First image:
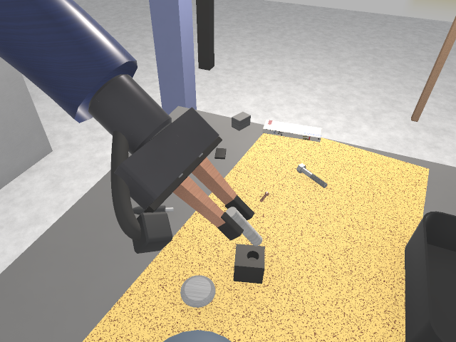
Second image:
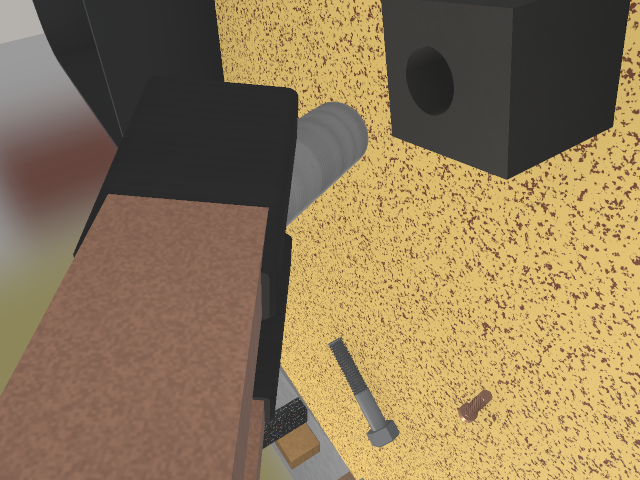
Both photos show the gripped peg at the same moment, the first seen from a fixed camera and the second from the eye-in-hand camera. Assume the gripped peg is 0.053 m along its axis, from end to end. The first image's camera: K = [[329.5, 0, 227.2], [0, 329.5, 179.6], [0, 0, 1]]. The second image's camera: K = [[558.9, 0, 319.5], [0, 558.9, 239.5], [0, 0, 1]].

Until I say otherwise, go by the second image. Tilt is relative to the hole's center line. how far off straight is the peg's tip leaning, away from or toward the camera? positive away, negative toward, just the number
+32.0°
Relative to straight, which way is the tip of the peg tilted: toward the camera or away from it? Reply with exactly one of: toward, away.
away
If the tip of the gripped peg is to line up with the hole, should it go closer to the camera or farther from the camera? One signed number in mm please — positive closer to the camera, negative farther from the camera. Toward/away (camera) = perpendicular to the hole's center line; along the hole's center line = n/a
4
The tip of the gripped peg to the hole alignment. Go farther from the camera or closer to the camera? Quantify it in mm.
4 mm closer
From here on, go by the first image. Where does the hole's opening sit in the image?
(253, 255)
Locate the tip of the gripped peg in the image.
(257, 241)
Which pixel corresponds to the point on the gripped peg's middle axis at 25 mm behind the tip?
(245, 228)
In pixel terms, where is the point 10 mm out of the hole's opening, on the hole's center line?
(253, 250)
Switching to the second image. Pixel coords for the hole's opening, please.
(428, 81)
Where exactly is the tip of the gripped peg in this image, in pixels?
(337, 135)
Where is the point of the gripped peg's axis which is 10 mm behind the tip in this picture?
(312, 153)
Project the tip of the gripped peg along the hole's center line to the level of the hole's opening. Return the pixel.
(419, 102)
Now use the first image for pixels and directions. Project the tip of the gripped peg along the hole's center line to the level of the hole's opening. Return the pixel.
(255, 252)
